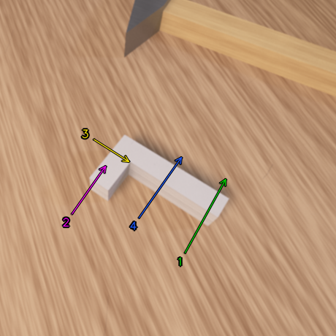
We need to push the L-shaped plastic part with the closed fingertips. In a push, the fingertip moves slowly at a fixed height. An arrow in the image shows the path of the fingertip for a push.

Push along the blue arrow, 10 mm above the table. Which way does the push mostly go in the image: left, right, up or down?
up

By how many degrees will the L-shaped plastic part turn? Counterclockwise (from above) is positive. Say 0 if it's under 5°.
44
